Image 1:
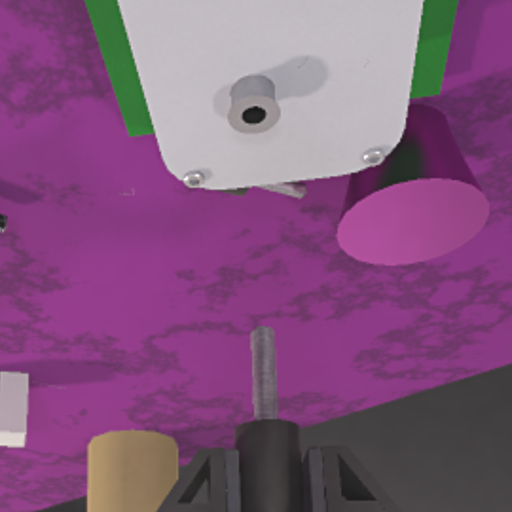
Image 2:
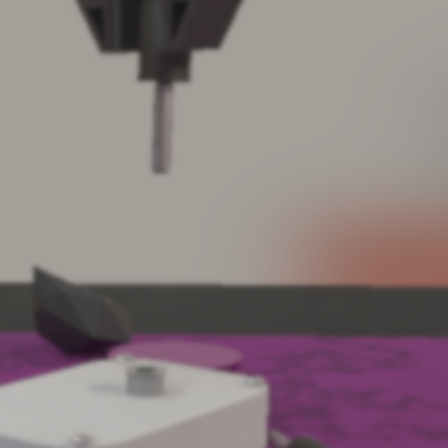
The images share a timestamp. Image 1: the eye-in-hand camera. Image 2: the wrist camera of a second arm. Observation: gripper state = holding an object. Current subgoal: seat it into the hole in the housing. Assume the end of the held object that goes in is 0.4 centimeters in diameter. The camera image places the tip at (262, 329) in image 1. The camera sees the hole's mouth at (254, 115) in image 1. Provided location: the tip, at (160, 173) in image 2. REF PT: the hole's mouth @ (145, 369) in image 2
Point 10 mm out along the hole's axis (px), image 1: (256, 161)
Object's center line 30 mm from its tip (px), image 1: (269, 500)
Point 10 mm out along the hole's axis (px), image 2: (146, 323)
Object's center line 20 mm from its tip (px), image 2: (164, 71)
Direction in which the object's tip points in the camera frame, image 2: [-0.02, 0.95, 0.30]
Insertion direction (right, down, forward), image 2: [0.00, 0.95, 0.31]
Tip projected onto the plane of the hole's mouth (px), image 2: (157, 367)
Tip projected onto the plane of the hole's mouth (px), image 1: (253, 129)
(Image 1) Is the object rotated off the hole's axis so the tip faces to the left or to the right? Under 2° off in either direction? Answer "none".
none
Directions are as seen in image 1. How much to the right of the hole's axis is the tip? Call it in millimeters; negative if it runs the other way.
0
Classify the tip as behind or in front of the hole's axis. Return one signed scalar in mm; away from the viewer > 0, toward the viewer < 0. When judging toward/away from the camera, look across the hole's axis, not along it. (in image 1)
4
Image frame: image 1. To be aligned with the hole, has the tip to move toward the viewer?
Yes
